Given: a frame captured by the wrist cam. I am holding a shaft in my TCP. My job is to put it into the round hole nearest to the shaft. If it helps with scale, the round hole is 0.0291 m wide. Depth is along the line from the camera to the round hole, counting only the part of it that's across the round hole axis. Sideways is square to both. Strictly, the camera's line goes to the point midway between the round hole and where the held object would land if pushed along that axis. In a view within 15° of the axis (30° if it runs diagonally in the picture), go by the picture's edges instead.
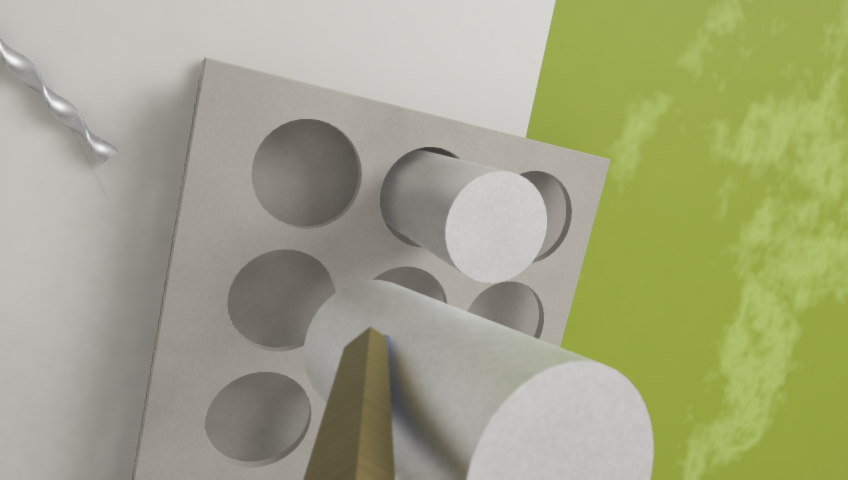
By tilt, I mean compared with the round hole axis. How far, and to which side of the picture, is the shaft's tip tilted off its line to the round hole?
8° to the left
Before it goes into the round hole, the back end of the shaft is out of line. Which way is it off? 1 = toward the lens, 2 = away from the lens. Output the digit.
1
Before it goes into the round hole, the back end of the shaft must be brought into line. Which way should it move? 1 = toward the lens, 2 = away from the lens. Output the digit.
2
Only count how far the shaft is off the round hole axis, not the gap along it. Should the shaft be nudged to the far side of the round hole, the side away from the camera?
Yes
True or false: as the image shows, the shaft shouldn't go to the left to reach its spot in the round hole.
False
